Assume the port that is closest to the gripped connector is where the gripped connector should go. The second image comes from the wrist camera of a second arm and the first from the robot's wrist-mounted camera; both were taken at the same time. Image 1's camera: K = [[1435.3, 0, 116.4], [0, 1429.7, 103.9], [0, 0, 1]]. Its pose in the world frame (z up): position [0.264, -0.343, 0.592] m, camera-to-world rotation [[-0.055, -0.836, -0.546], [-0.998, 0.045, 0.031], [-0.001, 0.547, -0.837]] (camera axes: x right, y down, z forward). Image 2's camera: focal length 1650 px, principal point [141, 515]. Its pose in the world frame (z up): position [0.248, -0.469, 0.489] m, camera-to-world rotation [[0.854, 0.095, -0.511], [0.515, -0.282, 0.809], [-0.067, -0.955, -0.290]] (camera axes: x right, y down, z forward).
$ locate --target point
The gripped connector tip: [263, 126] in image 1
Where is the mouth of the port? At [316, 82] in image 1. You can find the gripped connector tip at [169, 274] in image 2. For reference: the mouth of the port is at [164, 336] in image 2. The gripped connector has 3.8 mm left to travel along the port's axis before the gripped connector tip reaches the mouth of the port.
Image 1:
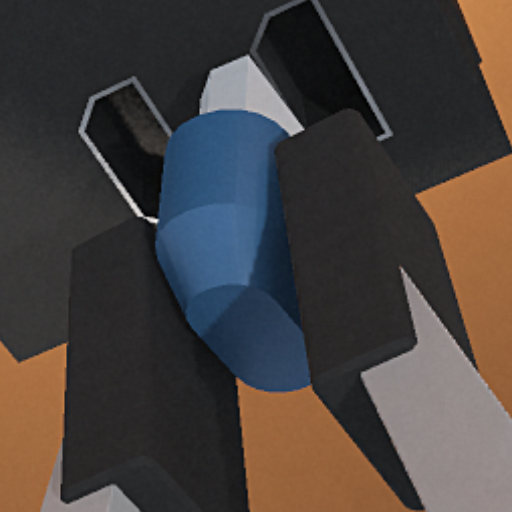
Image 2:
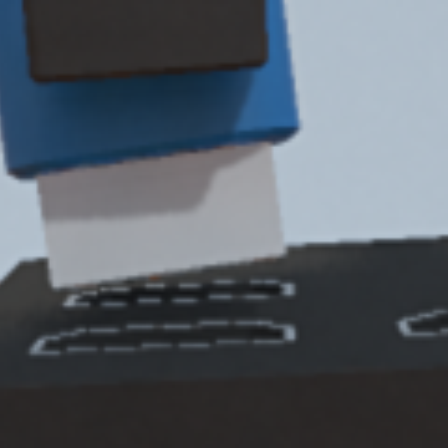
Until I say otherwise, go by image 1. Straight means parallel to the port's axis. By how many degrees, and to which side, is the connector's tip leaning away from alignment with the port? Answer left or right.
7 degrees, right
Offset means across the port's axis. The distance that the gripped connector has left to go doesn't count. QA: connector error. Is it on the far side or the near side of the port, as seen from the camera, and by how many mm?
Far side, 2 mm
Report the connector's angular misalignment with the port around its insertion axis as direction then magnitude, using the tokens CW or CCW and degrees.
CCW 4
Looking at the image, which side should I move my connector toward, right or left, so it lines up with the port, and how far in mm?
Right, 6 mm
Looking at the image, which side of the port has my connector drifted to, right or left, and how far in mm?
Left, 6 mm
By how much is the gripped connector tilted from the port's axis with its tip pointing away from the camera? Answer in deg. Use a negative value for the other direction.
-8
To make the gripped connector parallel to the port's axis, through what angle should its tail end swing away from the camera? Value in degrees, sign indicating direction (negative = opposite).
-8
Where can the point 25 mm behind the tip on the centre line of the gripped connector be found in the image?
[257, 312]
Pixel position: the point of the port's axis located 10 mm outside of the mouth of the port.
[327, 136]
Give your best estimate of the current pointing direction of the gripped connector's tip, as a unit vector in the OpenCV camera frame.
[0.10, -0.67, 0.74]
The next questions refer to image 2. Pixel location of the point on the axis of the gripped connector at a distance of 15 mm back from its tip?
[143, 88]
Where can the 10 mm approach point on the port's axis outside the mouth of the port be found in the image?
[156, 207]
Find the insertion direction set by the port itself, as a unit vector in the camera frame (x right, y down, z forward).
[0.07, 0.95, 0.29]
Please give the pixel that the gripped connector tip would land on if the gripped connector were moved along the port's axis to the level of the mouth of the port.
[172, 321]
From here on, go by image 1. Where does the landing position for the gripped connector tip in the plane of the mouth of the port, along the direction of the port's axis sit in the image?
[260, 105]
